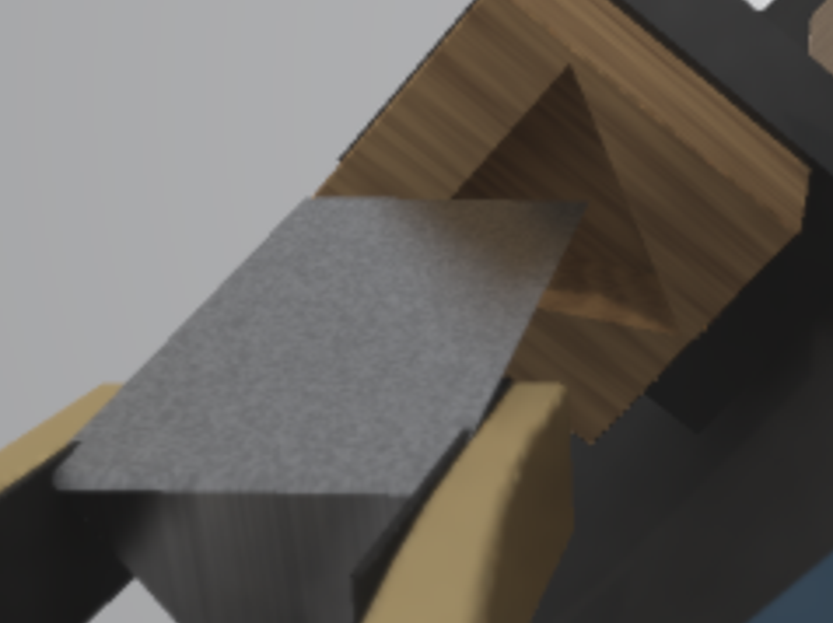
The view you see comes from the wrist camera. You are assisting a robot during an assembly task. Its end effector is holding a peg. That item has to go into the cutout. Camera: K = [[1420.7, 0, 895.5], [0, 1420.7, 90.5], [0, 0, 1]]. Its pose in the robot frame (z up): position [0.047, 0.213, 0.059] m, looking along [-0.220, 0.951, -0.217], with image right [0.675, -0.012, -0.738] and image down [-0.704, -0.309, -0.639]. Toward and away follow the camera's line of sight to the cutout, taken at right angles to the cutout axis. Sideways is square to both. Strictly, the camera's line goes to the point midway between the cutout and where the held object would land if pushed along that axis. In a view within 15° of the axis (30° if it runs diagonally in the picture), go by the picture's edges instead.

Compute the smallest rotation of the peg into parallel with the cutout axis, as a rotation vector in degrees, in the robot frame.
[-1, 0, 1]
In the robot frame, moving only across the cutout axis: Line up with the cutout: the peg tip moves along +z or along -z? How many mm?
-z, 5.5 mm
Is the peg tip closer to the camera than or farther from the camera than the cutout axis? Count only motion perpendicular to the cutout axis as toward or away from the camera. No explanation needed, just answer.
farther
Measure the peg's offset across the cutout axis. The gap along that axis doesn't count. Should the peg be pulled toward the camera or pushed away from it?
pulled
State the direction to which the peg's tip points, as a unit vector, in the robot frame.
[0.03, 1.00, 0.01]
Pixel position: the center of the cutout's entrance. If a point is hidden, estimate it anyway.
(544, 228)
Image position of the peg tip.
(457, 269)
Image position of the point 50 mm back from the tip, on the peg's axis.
(291, 525)
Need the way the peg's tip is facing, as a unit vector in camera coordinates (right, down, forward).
[0.00, -0.34, 0.94]
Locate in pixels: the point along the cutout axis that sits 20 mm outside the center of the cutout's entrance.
(503, 300)
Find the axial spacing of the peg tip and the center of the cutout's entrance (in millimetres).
9.6 mm
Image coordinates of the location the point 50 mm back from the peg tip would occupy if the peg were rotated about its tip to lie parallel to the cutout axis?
(291, 518)
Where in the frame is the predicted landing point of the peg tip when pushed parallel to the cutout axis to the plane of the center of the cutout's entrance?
(479, 236)
